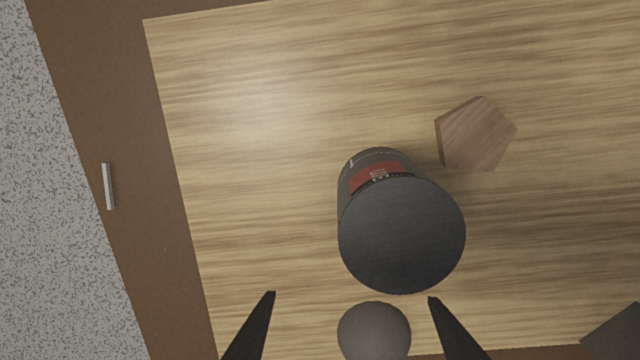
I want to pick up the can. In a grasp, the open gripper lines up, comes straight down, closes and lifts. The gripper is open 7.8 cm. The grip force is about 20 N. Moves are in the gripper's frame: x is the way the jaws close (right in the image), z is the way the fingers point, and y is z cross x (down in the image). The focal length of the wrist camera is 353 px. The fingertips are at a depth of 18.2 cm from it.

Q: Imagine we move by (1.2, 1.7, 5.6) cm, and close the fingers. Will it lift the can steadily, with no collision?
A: No.

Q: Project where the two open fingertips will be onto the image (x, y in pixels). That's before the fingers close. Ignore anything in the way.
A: (307, 270) and (422, 274)

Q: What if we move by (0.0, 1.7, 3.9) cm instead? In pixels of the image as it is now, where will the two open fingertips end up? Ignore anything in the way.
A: (286, 283) and (409, 287)

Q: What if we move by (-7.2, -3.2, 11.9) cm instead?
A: (212, 176) and (306, 178)

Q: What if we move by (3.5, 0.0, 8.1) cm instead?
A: (340, 234) and (447, 237)
